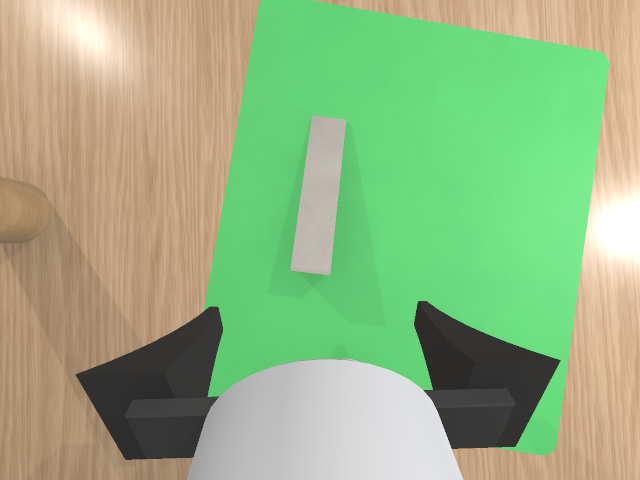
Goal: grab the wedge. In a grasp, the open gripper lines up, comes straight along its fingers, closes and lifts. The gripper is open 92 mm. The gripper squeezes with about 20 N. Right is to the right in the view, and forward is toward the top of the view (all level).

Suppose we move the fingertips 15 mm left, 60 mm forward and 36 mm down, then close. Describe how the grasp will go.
It's held firmly, and lifts cleanly.
